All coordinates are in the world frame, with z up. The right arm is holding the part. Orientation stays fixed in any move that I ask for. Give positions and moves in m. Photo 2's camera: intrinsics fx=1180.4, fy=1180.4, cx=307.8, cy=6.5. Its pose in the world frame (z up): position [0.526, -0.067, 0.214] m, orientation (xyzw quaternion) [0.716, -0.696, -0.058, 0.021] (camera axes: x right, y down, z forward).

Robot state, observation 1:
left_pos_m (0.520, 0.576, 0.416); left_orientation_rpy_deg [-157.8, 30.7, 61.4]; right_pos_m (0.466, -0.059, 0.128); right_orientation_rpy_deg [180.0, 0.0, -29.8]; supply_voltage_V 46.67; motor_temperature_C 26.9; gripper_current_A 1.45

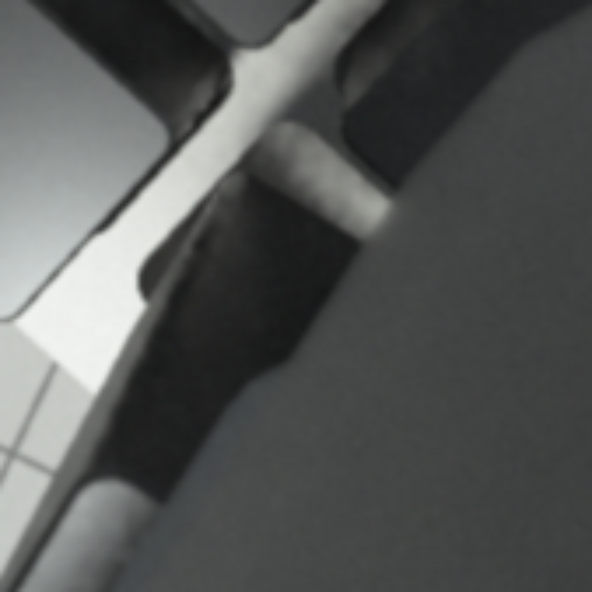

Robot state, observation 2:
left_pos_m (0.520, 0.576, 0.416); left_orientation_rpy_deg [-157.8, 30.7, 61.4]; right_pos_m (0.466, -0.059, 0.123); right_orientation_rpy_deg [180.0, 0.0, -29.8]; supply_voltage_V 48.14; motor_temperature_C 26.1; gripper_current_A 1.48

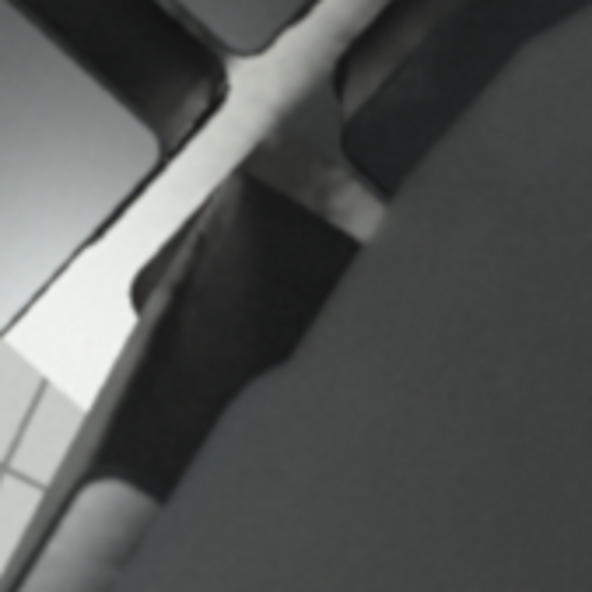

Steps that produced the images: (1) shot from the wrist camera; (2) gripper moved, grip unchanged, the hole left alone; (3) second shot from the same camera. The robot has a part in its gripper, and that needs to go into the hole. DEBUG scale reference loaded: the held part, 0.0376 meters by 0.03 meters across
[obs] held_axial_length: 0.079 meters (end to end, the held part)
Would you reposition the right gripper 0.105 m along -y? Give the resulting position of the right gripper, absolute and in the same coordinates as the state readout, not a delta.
(0.466, -0.164, 0.123)
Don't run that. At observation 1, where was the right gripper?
(0.466, -0.059, 0.128)
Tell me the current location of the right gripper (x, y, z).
(0.466, -0.059, 0.123)
